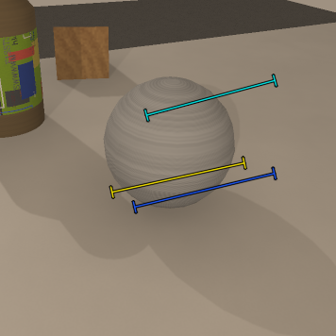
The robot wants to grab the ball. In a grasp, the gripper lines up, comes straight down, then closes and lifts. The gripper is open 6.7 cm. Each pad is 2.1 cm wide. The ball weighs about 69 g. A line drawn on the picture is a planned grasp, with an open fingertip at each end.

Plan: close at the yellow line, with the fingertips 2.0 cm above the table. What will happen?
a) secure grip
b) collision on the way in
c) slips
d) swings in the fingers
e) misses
a
